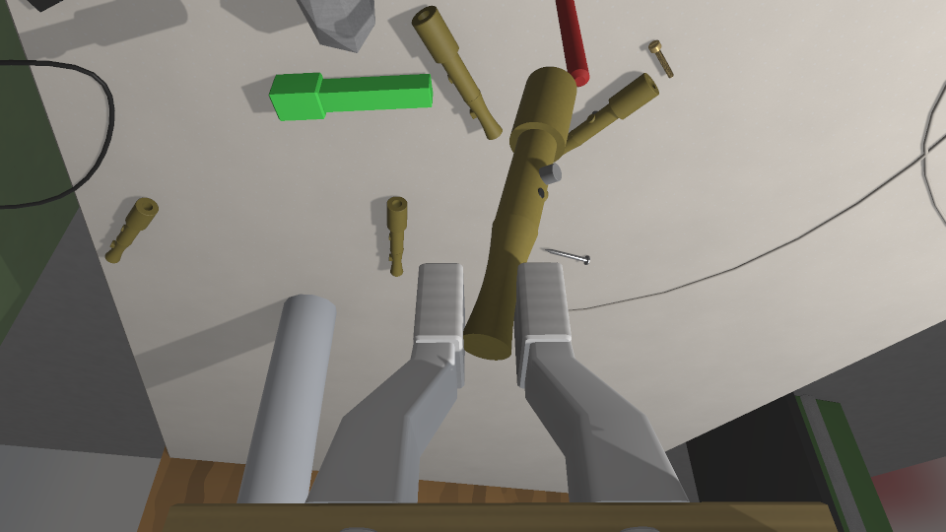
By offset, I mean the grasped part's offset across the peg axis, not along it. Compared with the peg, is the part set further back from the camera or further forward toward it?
Further forward

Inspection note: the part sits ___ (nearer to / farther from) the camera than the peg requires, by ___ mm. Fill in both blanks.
Nearer to, 8 mm

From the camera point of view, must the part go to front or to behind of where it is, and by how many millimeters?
To behind, 8 mm

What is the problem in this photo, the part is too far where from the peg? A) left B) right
A

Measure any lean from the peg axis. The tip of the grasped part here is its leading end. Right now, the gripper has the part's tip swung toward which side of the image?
Right
